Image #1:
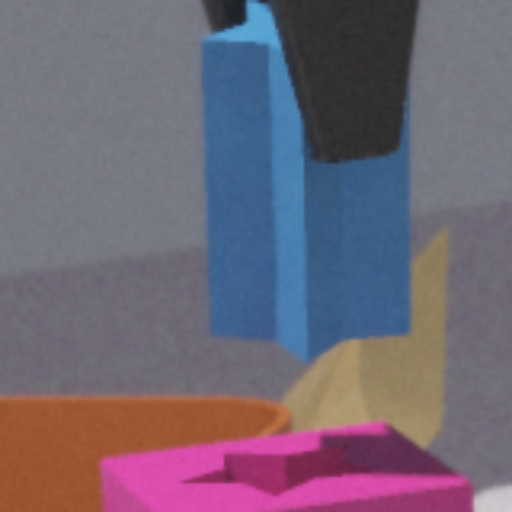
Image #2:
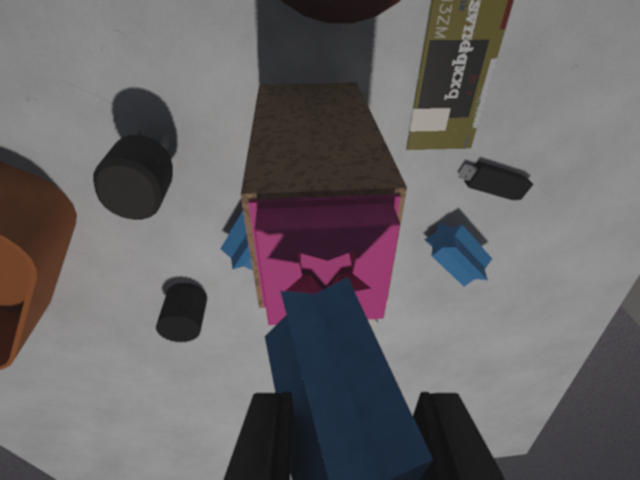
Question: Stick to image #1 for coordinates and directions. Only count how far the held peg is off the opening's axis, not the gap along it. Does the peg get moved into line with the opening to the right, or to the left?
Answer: left

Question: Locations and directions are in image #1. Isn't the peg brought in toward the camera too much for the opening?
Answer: No

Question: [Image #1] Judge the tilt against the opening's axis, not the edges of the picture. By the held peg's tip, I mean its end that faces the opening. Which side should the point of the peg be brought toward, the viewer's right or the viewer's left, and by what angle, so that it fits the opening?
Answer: The viewer's right, 3°

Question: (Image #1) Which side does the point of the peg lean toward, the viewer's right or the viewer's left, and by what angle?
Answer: The viewer's left, 3°

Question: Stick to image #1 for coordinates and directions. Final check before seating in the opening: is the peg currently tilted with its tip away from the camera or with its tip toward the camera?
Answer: It is tilted with its tip 11° away from the camera.
